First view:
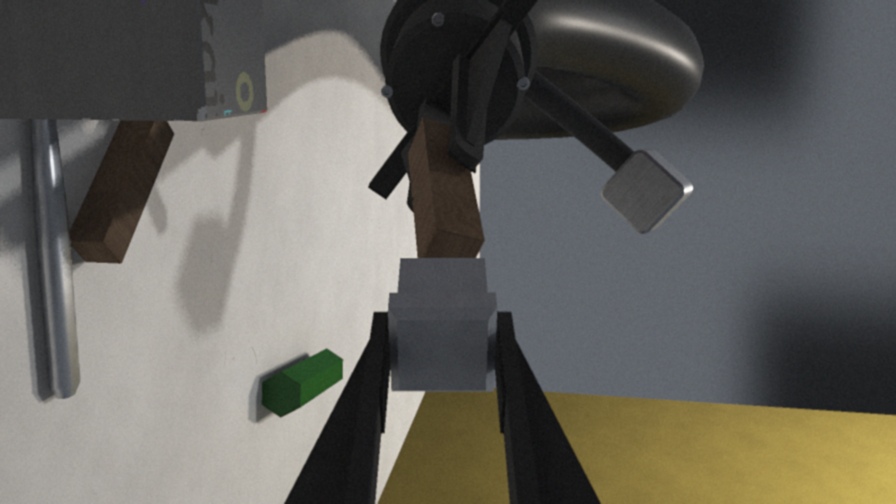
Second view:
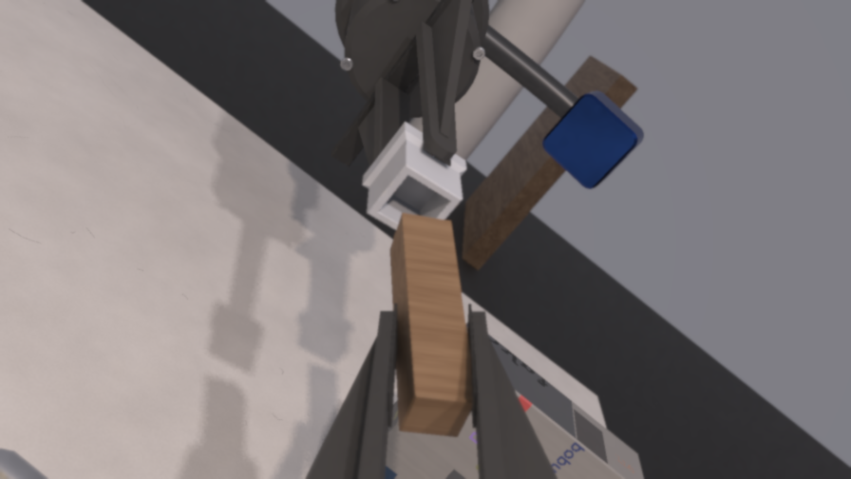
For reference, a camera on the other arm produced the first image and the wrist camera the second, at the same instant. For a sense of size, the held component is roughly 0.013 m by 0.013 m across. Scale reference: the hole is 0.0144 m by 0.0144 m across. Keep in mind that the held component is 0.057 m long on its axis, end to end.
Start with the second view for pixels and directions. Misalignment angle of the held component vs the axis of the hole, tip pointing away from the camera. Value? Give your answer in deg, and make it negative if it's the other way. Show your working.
If it were straight, the held component would be seen about 34° from end-on
It's seen about 42° from end-on
Its rear end leans 42 - 34 = 8° away from the camera, so its tip points towards the camera
=> -8

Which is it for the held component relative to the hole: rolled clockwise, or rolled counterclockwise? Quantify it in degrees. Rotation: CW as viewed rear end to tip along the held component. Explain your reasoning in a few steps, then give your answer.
Across its tip, its midline runs from (397, 230) to (442, 238)
Matched to the hole, that would run from (400, 224) to (438, 243)
So it's rolled about 21° counterclockwise
=> Counterclockwise, 21°

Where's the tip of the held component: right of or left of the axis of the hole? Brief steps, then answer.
Tip at (419, 234), hole at (414, 206)
Gap along the axis ≈ 16.5 mm
Pushed straight in, it lands at (419, 201)
Its miss has a component of 4.8 px right
Scale that way ≈ 3.59 px/mm
Offset = 4.8 / 3.59 = 1.3 mm
=> Right

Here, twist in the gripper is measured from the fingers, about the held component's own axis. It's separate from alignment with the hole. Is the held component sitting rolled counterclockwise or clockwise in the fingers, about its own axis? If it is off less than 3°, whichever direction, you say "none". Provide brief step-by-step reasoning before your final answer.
Across its tip, its midline runs from (397, 230) to (442, 238)
Square in the fingers, that would run from (396, 235) to (443, 233)
So it's rolled about 16° clockwise
=> Clockwise

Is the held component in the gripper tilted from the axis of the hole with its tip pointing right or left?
Left

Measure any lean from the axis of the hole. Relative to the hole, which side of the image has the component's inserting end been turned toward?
Left

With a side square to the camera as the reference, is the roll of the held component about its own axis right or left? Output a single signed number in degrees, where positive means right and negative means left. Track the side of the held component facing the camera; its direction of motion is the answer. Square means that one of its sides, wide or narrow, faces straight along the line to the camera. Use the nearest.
19

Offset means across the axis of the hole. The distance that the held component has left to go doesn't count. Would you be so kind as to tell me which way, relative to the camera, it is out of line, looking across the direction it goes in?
Toward the camera

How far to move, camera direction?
1.8 mm away from the camera.
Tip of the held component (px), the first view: (451, 255)
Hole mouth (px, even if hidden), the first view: (442, 292)
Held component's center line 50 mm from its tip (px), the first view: (436, 152)
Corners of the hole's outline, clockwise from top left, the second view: (408, 175), (450, 201), (420, 236), (378, 212)
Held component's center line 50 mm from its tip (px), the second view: (434, 390)
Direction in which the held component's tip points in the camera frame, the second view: [-0.06, -0.67, 0.74]
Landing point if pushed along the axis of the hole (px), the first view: (452, 292)
